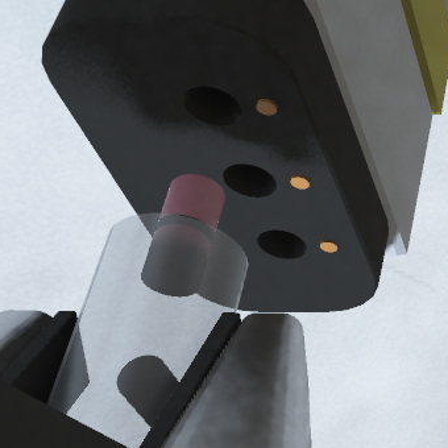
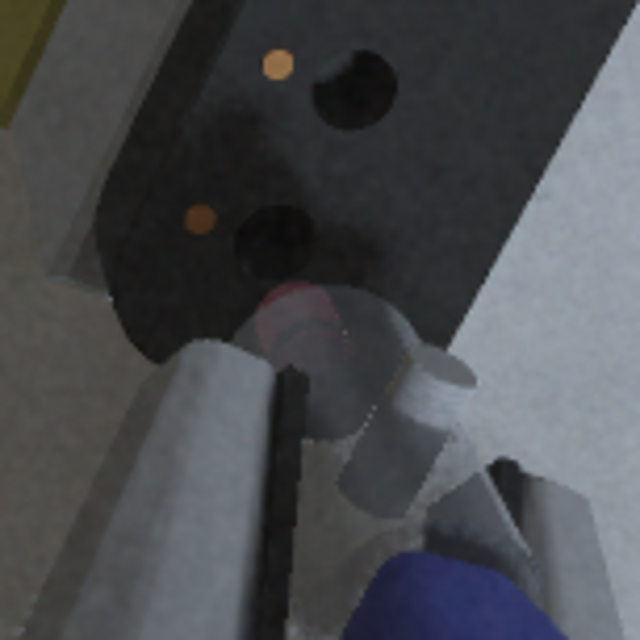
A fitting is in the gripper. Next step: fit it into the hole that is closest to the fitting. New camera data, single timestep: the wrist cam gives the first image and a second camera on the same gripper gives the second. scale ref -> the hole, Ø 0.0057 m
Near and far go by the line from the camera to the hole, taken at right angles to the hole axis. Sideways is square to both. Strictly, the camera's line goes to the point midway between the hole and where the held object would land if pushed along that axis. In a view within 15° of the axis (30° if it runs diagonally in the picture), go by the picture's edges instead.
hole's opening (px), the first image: [212, 106]
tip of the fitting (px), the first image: [198, 190]
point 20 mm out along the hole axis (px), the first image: [154, 269]
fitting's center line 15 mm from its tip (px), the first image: [156, 325]
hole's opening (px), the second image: [276, 243]
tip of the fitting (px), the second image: [294, 315]
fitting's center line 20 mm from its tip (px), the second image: [371, 497]
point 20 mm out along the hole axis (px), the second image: [349, 405]
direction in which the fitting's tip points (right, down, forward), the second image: [-0.31, -0.36, 0.88]
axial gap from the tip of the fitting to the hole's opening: 10.7 mm
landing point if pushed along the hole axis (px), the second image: [258, 234]
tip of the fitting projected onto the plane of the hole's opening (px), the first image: [226, 107]

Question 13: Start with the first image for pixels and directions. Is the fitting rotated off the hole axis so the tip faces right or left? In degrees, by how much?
1.3° left

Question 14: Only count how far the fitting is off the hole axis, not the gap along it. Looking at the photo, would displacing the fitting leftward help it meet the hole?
Yes

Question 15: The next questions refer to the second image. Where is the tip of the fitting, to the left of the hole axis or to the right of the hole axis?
left
